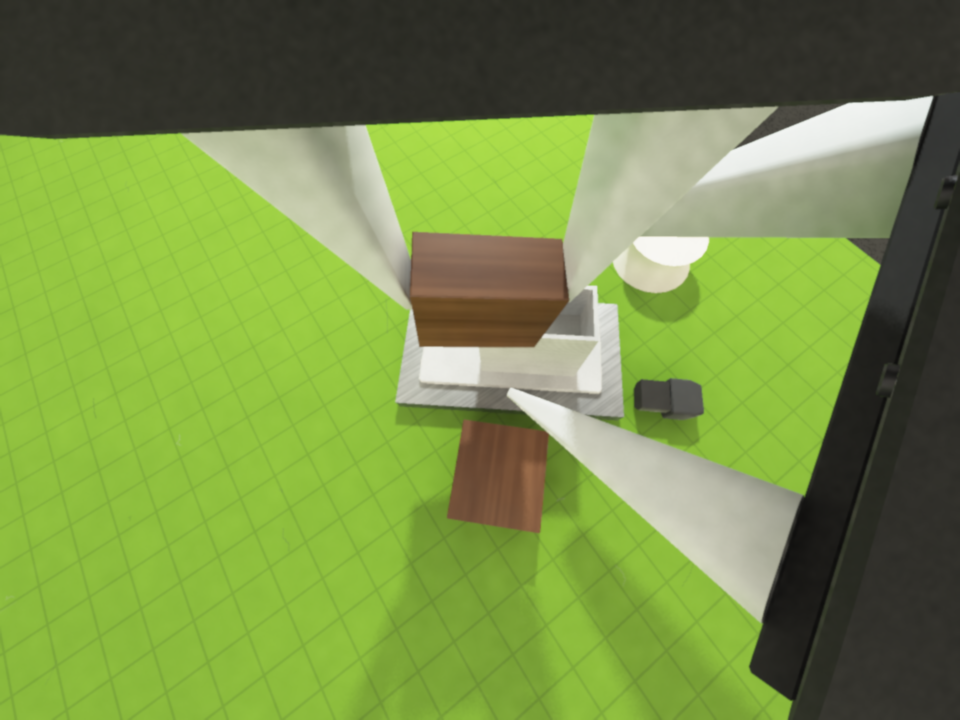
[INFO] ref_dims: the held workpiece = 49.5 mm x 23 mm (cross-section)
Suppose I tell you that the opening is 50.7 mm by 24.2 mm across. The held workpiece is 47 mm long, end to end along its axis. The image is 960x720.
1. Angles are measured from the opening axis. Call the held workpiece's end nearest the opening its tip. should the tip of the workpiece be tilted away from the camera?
no
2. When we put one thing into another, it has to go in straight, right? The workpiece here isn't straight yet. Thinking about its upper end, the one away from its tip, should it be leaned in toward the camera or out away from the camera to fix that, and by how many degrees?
Out away from the camera, 2 degrees.
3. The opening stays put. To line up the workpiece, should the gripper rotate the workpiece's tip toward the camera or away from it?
Rotate the tip 2° toward the camera.
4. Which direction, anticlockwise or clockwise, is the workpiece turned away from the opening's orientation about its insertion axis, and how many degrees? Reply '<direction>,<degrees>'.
anticlockwise,6
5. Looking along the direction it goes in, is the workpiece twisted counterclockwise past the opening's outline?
Yes.
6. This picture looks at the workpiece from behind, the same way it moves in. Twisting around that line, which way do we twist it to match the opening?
Clockwise.
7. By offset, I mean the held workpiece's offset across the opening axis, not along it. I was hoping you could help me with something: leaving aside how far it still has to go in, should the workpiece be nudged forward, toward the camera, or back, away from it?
back
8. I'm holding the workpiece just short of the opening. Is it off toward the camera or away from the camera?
It's off toward the camera.
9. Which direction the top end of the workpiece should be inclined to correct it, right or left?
It should be inclined to the left.
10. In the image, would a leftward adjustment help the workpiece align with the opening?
No
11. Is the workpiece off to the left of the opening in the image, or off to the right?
It's off to the left.
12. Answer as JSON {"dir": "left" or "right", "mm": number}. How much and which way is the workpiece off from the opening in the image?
{"dir": "left", "mm": 27.0}
